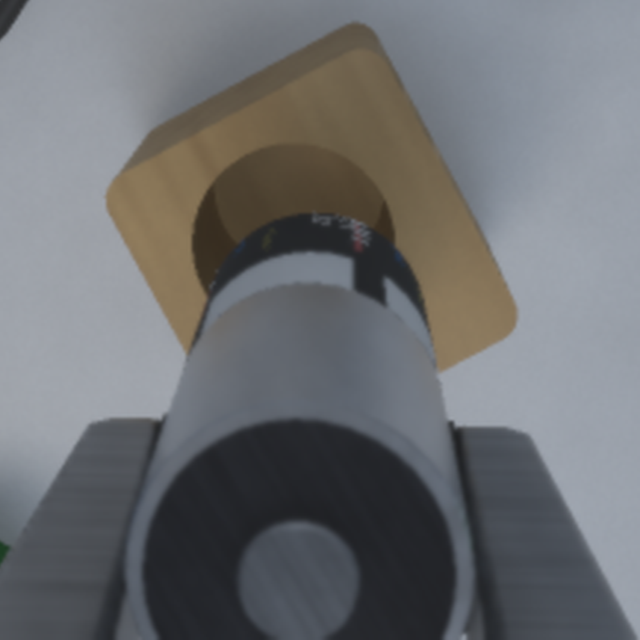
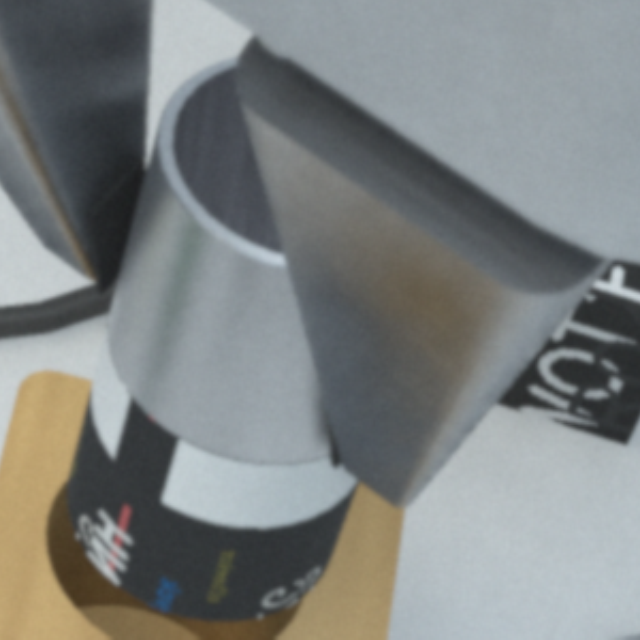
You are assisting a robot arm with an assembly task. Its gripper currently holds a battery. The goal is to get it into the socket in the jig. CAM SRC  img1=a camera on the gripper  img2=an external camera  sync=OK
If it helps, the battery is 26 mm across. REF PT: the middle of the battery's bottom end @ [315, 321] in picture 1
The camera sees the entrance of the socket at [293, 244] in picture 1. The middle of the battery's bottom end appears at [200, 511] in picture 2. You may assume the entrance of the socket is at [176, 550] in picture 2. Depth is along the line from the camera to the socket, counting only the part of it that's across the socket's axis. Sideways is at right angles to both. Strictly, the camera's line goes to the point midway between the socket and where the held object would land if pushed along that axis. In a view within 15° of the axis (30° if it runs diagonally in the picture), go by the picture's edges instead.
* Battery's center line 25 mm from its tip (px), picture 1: [309, 419]
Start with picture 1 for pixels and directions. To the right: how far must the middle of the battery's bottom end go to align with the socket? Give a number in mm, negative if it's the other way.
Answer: -3.3
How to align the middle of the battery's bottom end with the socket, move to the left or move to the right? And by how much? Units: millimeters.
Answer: Left, 3.3 mm
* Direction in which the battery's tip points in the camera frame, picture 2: [-0.07, 0.71, 0.70]
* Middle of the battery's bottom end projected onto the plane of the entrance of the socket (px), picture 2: [172, 595]
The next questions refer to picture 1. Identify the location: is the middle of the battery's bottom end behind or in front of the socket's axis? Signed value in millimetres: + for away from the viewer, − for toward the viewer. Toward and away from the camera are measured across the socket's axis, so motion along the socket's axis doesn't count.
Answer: 4.5
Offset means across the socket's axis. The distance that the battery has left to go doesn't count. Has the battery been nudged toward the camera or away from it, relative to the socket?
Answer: Away from it
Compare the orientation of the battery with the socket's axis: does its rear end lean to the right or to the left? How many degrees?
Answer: Left, 1 deg
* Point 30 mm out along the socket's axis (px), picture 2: [238, 363]
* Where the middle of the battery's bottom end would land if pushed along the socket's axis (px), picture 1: [316, 280]
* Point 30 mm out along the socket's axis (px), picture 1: [284, 333]
